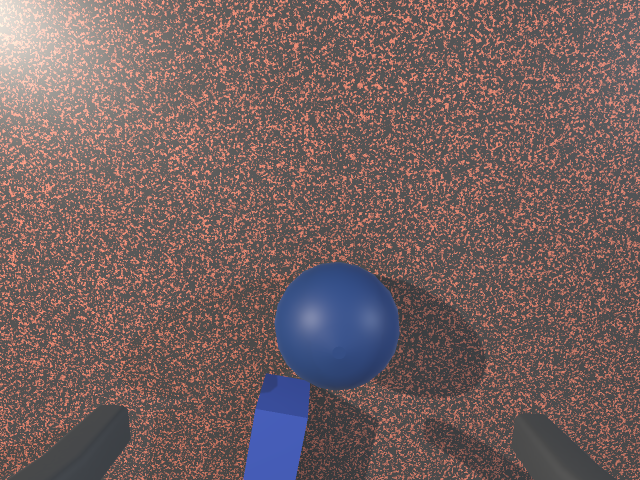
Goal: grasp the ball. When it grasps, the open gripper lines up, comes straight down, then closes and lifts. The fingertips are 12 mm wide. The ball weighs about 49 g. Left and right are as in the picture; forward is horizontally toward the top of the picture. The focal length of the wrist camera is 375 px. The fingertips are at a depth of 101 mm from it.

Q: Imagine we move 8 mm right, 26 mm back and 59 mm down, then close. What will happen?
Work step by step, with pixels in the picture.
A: Open fingertips: (222, 391) and (459, 396)
Their height above the table: 34 mm
Way in: clear.
The fingers overlap it by 6 mm from their tips.
They meet a corner or a slope.
That's too steep for friction to hold.
Answer: It slips out as the fingers close.
